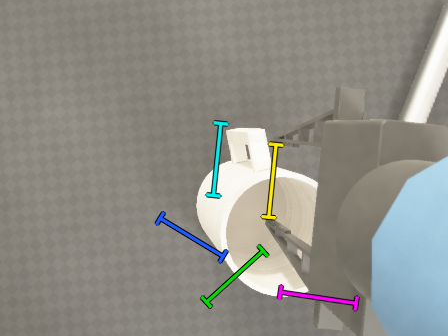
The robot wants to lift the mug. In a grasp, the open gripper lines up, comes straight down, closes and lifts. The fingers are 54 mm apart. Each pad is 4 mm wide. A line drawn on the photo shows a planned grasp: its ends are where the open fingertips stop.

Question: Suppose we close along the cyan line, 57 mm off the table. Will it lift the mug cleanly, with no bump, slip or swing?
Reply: No
